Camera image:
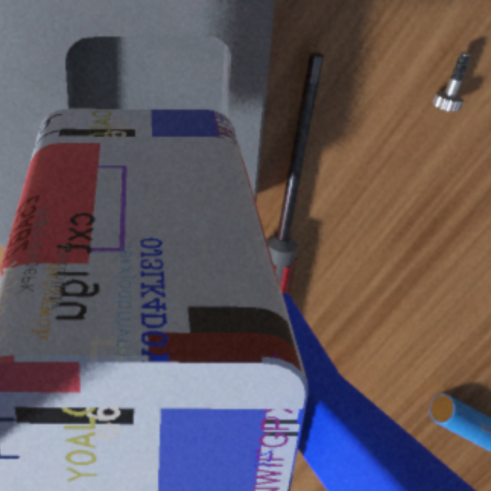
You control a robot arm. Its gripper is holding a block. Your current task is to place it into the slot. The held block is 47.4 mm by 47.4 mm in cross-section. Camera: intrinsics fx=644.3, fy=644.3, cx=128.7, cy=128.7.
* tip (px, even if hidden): (136, 191)
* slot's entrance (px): (148, 112)
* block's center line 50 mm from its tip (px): (136, 339)
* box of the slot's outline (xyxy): [63, 34, 233, 180]
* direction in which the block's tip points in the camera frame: [0.01, -0.47, 0.88]
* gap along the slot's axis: 40.6 mm
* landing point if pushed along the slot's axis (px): (135, 119)
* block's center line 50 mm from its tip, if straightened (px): (139, 339)
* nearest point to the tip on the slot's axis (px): (152, 183)

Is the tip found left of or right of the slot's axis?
left

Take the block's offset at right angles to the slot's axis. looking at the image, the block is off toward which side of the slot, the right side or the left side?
the left side

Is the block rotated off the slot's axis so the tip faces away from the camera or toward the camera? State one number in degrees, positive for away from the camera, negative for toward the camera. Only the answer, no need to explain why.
0

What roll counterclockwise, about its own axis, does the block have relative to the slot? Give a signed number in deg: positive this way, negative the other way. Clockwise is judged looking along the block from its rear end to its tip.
-1

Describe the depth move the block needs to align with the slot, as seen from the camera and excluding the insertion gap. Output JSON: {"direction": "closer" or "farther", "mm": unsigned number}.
{"direction": "closer", "mm": 2.4}

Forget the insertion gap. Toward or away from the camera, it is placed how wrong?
Too far away from the camera
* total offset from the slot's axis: 4.8 mm
